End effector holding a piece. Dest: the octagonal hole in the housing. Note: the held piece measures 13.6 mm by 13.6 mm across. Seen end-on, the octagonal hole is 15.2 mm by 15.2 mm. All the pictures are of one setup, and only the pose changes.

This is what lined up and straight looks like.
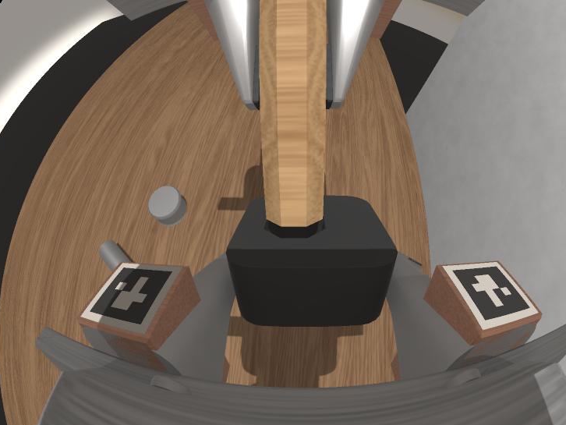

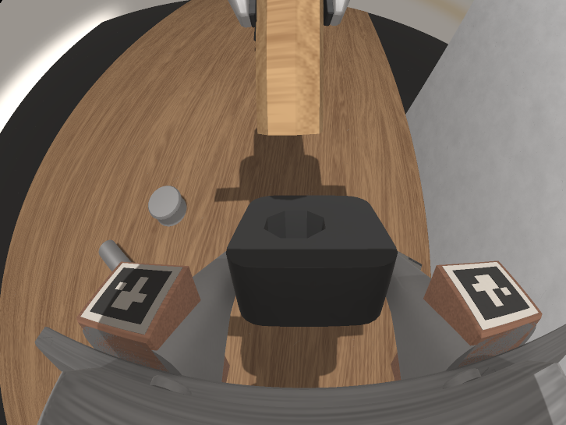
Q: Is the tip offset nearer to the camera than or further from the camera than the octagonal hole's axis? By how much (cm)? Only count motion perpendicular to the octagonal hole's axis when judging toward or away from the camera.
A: further, 0.04 cm

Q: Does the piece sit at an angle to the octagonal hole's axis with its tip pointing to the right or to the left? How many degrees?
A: 0°

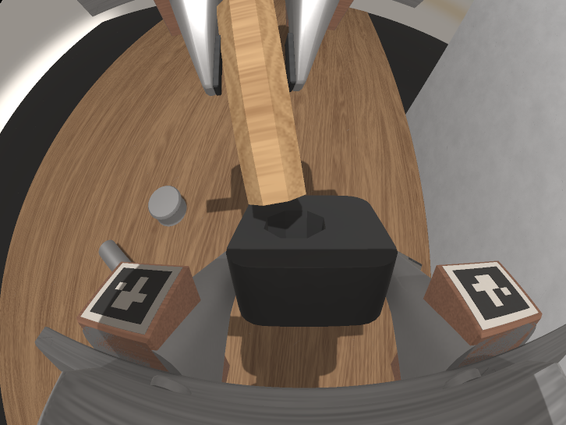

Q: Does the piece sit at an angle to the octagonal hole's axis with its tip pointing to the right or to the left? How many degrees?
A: right, 8°

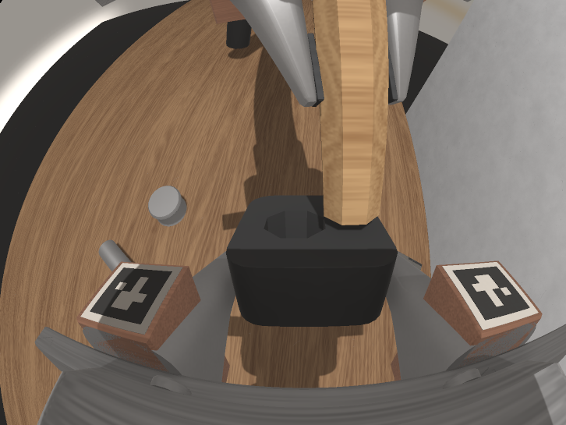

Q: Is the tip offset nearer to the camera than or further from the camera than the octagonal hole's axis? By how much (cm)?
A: further, 0.13 cm

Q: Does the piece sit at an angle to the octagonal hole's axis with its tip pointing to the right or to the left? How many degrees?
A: right, 3°

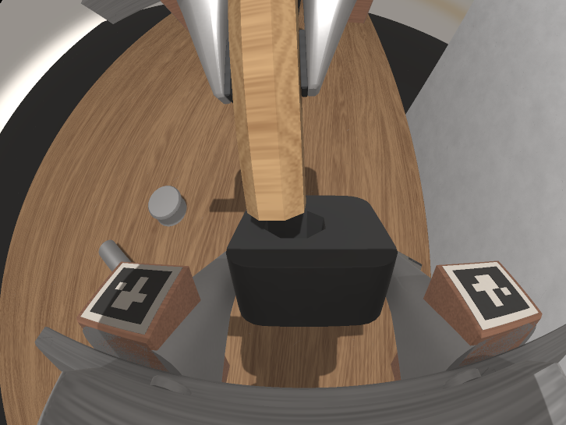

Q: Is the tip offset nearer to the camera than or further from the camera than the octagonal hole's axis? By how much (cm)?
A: nearer, 0.09 cm

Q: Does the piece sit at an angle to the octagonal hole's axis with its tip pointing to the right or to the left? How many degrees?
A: right, 2°

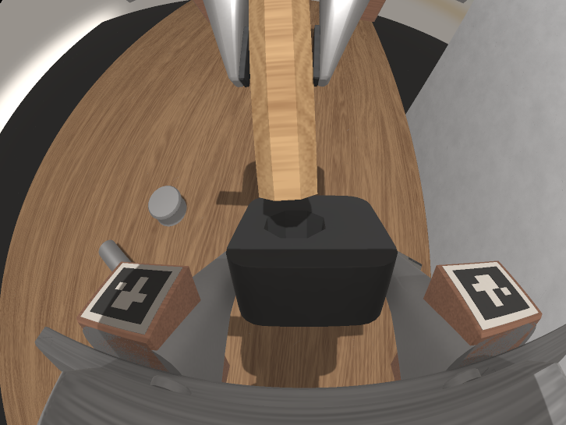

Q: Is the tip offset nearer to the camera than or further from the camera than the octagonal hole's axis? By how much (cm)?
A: further, 0.05 cm

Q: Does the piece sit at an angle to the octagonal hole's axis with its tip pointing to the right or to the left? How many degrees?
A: right, 2°

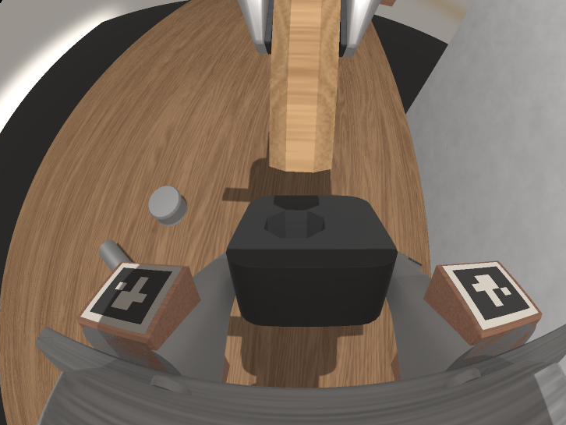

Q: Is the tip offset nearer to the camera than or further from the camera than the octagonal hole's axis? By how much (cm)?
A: nearer, 0.01 cm

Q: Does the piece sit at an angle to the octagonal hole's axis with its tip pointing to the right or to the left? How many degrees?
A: left, 2°

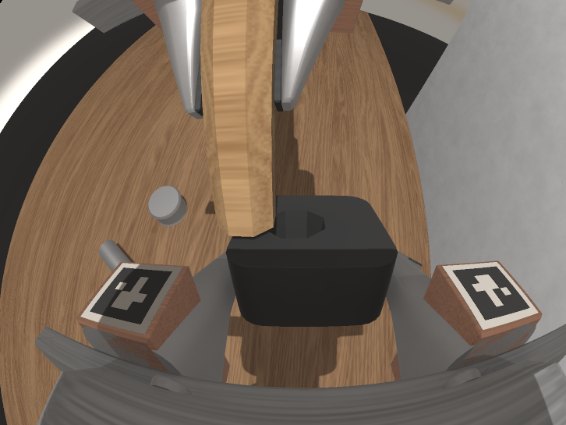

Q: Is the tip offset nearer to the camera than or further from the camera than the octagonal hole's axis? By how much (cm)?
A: nearer, 0.10 cm

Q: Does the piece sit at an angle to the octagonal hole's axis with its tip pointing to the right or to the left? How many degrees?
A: left, 2°
